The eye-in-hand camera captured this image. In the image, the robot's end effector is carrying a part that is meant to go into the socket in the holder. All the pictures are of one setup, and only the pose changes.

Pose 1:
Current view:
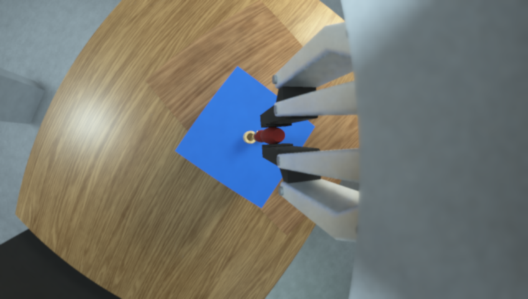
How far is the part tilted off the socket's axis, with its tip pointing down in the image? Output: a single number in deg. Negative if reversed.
-0.8
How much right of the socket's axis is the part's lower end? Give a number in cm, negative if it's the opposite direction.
0.00
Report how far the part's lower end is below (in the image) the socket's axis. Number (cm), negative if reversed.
-0.01
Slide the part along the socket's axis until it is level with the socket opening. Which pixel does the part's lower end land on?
(250,137)
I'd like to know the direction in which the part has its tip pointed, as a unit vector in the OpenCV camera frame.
[-0.22, -0.05, 0.97]

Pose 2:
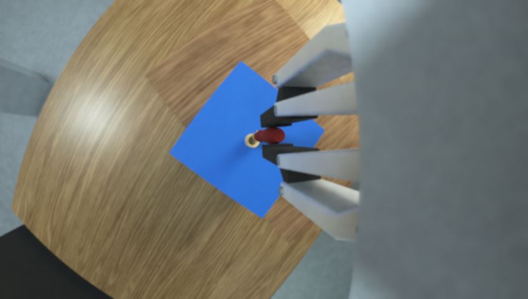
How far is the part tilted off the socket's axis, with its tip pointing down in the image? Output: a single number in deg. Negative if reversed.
-0.4
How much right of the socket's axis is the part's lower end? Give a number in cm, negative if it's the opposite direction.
0.29
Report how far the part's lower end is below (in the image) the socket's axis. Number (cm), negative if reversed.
-0.45
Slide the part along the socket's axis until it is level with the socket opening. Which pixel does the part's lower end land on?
(255,136)
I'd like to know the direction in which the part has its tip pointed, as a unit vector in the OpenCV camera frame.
[-0.22, -0.05, 0.97]

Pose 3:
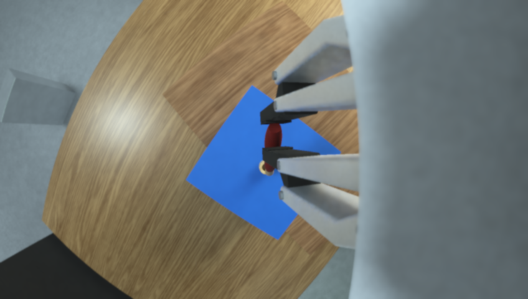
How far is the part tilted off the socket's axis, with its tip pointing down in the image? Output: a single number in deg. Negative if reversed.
31.2
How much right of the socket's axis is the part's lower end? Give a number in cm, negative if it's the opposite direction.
0.18
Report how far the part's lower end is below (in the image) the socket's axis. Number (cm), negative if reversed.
0.32
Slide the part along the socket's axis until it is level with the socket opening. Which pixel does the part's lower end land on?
(268,170)
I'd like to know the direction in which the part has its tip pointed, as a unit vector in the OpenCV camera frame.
[-0.02, 0.47, 0.88]

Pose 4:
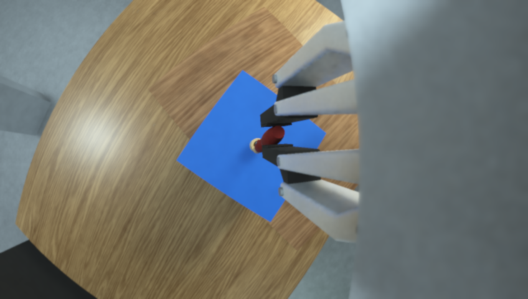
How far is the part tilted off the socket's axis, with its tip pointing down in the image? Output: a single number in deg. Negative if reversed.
6.4
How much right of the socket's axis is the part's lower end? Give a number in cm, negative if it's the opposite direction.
-0.25
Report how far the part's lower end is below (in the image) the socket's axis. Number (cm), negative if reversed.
0.50
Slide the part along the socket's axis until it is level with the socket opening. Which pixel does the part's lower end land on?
(255,149)
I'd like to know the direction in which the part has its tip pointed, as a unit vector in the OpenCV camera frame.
[-0.21, 0.15, 0.97]

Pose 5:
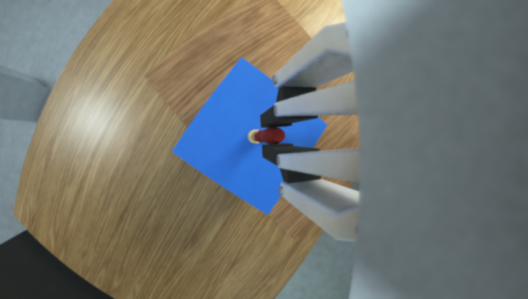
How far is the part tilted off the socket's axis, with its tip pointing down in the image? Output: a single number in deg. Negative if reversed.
0.0
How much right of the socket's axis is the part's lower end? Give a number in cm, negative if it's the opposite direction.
0.00
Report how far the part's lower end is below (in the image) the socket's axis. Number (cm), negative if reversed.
0.00
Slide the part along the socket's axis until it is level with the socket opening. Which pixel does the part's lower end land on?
(256,136)
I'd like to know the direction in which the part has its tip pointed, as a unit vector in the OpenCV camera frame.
[-0.22, -0.05, 0.97]

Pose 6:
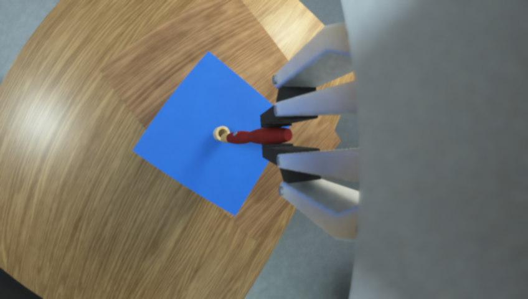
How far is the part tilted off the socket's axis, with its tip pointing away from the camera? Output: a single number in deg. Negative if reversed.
-16.3
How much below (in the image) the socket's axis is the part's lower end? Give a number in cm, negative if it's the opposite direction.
0.46
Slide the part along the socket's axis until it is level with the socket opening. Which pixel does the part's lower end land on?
(223,138)
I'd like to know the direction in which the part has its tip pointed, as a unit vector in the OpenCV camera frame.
[-0.69, -0.01, 0.73]

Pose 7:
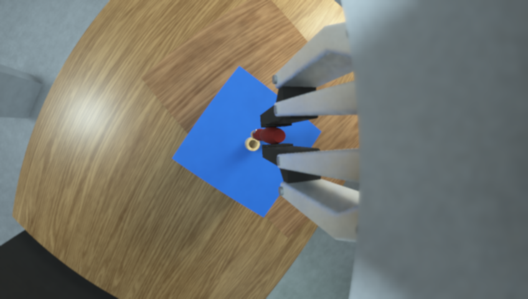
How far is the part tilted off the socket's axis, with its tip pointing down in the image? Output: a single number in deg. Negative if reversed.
0.1
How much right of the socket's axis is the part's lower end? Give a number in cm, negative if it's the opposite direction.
-0.06
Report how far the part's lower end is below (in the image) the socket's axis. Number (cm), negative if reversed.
-1.02
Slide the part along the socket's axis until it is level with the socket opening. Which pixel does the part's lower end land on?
(252,134)
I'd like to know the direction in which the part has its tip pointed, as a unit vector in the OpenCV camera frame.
[-0.25, -0.07, 0.97]

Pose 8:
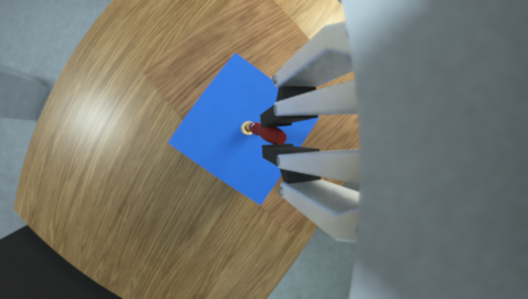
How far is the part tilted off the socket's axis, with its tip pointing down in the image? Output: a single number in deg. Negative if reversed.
-9.0
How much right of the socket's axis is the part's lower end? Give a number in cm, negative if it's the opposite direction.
-0.02
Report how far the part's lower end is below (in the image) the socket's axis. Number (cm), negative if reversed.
-0.15
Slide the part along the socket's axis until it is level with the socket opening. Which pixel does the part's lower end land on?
(248,126)
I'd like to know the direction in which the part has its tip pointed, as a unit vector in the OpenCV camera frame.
[-0.31, -0.20, 0.93]
